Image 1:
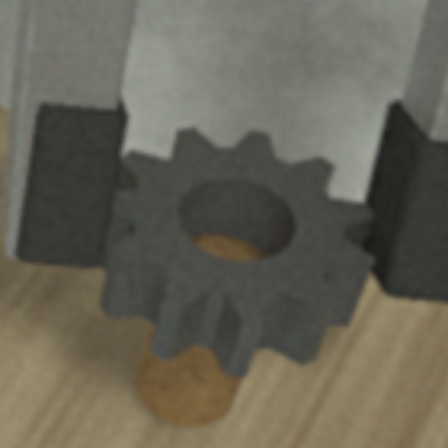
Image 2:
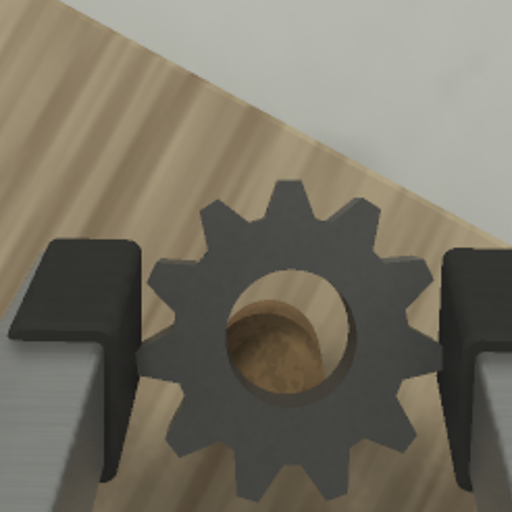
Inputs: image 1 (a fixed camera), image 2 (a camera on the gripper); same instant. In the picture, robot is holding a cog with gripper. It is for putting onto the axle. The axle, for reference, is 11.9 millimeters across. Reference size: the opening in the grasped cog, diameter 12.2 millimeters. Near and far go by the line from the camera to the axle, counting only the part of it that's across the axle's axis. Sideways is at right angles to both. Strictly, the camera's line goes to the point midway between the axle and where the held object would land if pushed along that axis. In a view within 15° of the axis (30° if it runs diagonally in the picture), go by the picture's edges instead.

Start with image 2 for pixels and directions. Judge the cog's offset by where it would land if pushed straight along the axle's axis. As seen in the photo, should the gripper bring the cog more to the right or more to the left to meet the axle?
It should bring it more to the left.
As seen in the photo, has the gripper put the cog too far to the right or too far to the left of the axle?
It has put it too far to the right.
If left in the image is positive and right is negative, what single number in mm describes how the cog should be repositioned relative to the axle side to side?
+2 mm
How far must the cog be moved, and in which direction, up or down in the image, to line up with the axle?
5 mm down
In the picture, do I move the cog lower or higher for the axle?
Move it lower in the picture.
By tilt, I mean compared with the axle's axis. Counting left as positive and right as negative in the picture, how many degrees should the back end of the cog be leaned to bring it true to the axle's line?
3°
